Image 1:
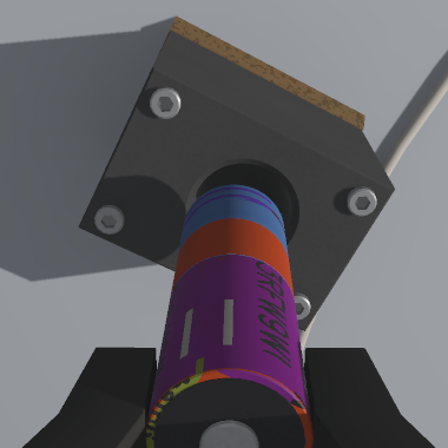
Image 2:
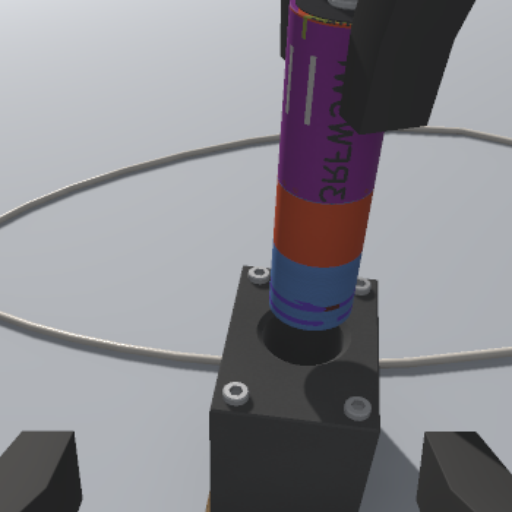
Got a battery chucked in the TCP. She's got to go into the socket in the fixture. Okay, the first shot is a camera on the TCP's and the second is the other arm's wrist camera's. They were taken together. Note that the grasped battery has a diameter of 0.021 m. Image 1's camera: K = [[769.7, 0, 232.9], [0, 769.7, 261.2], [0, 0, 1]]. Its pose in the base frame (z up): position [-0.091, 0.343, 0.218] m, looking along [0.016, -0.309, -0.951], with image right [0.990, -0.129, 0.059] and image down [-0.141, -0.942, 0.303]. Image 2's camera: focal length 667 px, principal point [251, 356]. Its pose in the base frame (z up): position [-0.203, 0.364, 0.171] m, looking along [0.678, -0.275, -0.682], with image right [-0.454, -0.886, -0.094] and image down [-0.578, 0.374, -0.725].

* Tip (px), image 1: [233, 232]
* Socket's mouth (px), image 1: [242, 213]
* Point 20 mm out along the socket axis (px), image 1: [243, 249]
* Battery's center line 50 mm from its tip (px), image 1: [231, 358]
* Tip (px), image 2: [310, 303]
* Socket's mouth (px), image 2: [304, 332]
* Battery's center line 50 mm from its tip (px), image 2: [334, 111]
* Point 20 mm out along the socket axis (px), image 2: [311, 272]
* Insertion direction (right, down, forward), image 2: [-0.04, 0.72, 0.70]
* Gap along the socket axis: 1.15 cm
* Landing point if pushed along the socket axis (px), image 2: [305, 337]
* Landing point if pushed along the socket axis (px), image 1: [233, 212]
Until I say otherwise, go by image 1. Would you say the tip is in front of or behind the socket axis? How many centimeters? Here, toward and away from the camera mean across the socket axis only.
In front, 0.03 cm
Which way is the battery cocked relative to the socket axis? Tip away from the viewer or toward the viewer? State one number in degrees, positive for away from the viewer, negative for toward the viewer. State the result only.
0
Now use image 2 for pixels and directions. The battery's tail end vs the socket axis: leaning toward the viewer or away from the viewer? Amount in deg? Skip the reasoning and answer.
0 degrees
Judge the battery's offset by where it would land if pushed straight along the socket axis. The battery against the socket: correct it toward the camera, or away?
away
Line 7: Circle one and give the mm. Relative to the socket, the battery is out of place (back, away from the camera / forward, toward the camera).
Forward, toward the camera, 1.8 mm
